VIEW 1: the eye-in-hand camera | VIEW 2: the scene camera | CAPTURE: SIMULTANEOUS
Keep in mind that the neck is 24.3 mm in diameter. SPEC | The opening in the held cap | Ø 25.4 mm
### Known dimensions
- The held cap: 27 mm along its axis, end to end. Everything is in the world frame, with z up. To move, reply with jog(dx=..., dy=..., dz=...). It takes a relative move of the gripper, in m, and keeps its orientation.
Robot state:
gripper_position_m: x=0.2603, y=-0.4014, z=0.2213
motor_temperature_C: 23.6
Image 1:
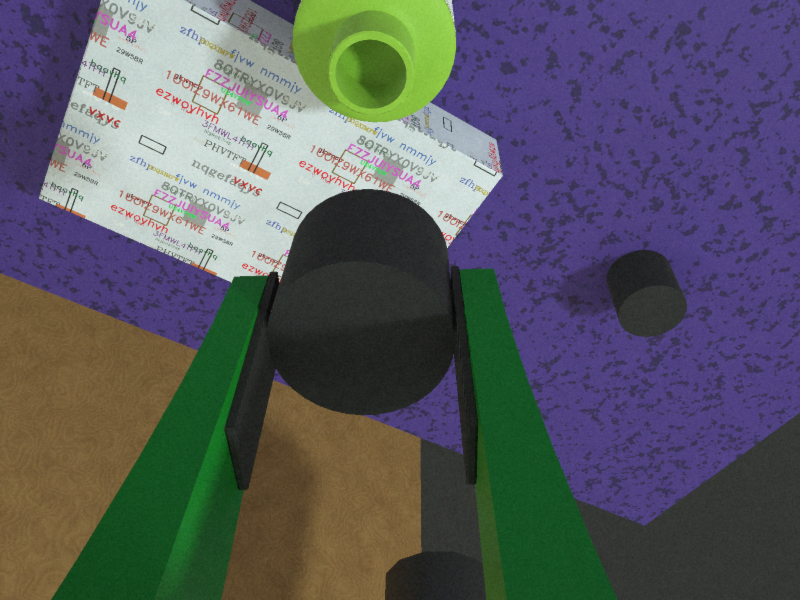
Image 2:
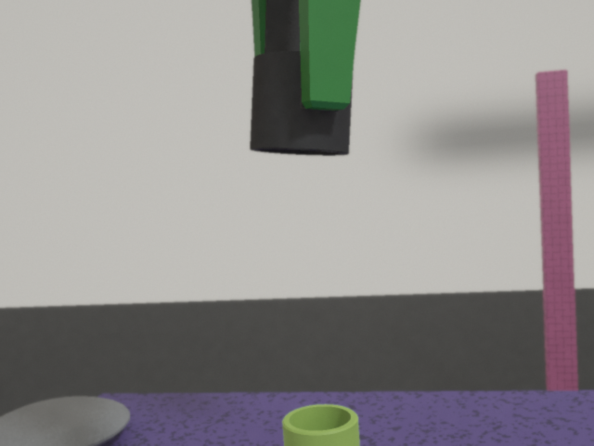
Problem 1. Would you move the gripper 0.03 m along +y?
jog(dx=0.0000, dy=0.0300, dz=0.0000)
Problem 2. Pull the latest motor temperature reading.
23.6 C
